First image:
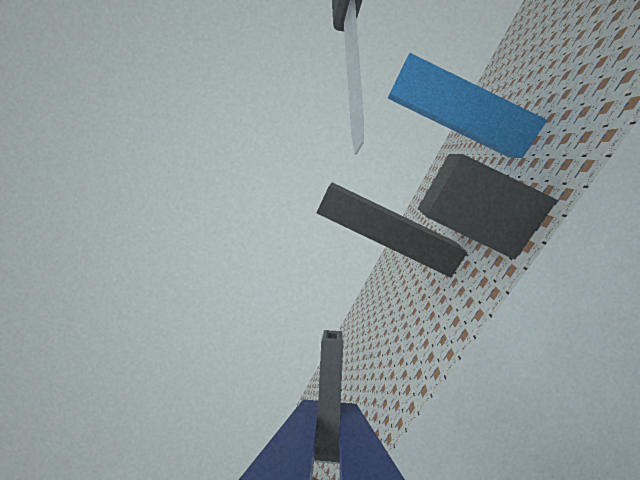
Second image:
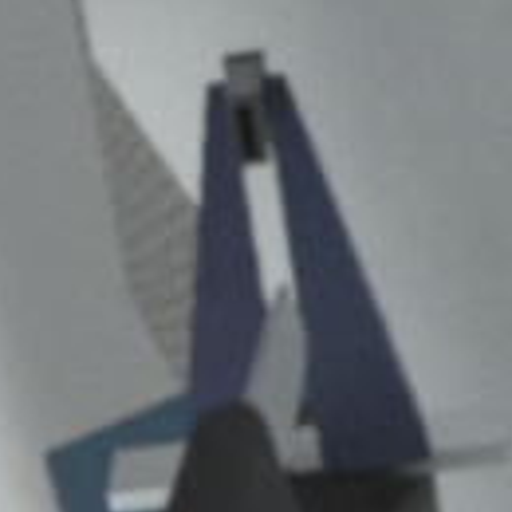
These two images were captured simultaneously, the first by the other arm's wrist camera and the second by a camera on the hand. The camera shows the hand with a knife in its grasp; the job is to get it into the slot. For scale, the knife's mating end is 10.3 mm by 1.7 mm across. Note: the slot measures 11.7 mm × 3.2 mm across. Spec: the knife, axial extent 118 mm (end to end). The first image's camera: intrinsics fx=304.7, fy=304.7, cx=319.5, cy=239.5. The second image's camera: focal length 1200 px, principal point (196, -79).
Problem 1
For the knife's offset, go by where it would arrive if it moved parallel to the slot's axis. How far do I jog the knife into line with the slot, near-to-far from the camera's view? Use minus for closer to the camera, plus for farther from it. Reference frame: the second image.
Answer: -10.6 mm
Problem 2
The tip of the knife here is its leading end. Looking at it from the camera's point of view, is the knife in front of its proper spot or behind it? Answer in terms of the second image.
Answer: behind
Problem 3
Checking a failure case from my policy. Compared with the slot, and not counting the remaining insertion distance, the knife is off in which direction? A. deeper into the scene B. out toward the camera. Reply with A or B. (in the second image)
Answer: A
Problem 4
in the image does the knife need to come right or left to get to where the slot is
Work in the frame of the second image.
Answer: left
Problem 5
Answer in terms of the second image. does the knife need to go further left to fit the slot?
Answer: yes
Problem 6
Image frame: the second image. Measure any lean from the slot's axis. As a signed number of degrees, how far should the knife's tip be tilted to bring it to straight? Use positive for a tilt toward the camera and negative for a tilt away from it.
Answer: +3°
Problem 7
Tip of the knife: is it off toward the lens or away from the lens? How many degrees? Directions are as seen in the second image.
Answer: Away from the lens, 3°
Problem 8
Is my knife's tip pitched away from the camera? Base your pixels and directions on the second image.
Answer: Yes.
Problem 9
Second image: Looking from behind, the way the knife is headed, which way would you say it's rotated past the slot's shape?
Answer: Counterclockwise.
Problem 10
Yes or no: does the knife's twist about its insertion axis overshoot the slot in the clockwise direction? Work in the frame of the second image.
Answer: No
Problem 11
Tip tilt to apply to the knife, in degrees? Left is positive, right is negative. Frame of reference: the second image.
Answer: +6°
